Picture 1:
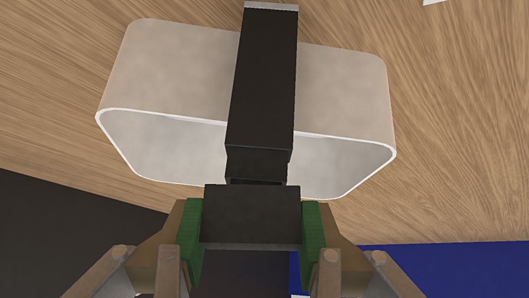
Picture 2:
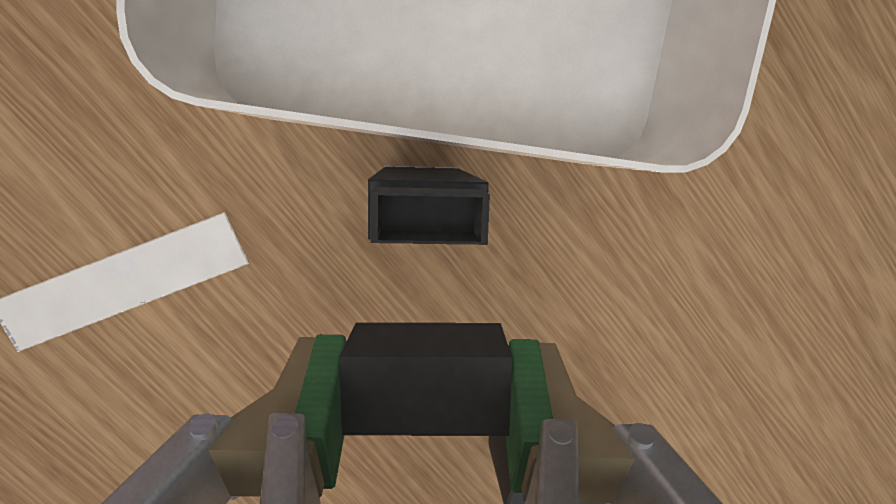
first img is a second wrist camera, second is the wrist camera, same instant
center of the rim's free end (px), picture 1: (255, 183)
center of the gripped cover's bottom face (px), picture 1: (253, 191)
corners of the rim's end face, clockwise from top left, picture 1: (224, 176), (287, 181), (284, 190), (226, 185)
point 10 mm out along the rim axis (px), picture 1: (254, 202)
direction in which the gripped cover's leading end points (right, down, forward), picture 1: [0.02, -0.90, 0.43]
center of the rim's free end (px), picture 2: (430, 218)
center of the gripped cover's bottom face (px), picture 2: (428, 356)
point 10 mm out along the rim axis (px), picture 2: (431, 224)
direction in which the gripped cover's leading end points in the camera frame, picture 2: [-0.01, -0.21, 0.98]
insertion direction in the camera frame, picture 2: [-0.06, -0.21, 0.98]
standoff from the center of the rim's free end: 1.46 cm
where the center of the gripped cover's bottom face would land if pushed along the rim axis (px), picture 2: (426, 335)
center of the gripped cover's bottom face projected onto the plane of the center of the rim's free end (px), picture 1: (256, 158)
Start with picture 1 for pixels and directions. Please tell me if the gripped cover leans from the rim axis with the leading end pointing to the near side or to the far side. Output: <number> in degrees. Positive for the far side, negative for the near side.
0
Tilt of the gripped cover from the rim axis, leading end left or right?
left
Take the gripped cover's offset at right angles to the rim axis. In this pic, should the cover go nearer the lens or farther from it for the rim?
Farther
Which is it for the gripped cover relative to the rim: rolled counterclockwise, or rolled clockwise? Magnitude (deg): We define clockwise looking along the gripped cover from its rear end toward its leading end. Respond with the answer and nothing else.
1 deg counterclockwise
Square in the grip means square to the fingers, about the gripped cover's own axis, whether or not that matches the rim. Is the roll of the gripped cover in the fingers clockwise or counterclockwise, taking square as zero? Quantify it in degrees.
1 deg counterclockwise
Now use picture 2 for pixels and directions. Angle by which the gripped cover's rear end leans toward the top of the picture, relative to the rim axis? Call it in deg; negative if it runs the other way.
0
